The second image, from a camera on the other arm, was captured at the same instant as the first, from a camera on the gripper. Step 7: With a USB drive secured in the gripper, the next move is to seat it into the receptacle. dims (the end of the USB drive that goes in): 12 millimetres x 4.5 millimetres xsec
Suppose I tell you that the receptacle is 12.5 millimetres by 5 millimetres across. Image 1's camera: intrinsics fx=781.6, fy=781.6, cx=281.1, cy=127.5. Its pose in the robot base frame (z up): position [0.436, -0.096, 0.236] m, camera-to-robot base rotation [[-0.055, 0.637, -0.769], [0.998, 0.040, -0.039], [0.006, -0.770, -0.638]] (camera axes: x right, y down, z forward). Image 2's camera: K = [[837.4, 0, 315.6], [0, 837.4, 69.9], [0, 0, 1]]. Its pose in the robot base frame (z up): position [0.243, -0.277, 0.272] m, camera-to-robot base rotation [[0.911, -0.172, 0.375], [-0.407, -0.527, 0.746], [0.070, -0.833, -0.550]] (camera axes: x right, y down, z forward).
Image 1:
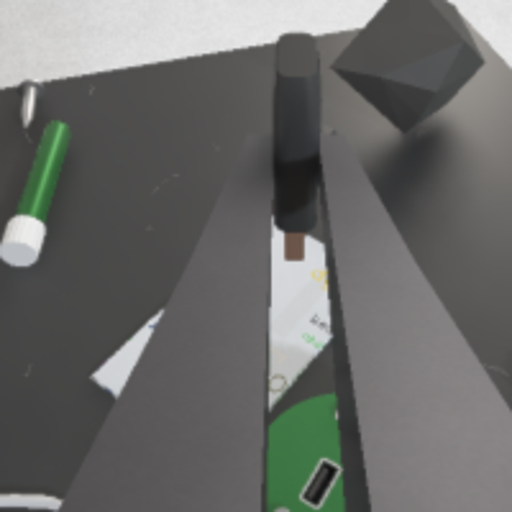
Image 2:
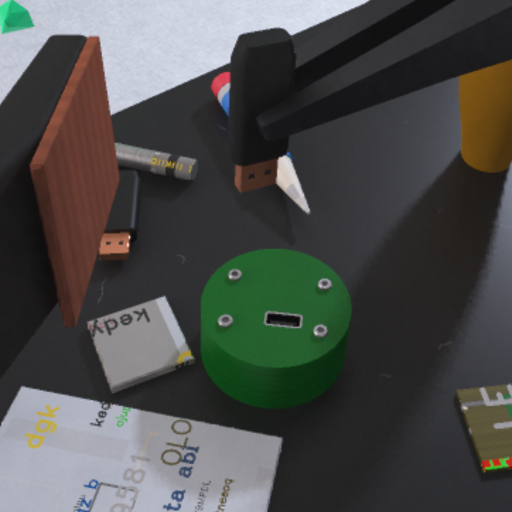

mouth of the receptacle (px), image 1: (320, 483)
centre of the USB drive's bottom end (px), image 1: (294, 240)
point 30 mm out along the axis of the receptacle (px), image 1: (325, 425)
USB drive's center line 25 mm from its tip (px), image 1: (295, 160)
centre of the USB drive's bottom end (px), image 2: (255, 184)
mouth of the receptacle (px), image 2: (283, 319)
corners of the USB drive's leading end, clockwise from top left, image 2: (234, 184), (270, 174), (276, 183), (240, 193)
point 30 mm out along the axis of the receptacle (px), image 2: (287, 262)
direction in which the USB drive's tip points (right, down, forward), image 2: [-0.09, 0.83, 0.55]
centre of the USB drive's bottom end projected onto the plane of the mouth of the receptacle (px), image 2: (249, 353)
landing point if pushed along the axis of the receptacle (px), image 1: (289, 424)
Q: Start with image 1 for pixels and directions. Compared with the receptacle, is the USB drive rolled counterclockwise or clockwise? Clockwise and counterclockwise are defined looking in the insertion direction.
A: counterclockwise
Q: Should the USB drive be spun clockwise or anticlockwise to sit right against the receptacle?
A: clockwise
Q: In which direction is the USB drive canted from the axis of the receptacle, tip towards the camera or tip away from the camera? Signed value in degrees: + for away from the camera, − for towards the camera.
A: +1
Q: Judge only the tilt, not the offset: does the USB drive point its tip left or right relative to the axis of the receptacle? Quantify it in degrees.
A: 0°
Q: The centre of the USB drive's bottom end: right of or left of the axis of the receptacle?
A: left
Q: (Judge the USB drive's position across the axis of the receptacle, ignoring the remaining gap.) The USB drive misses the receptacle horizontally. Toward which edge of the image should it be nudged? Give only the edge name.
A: right
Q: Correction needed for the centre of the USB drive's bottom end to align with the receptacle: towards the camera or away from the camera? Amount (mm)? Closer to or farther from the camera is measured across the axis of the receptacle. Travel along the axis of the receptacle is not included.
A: 16.8 mm towards
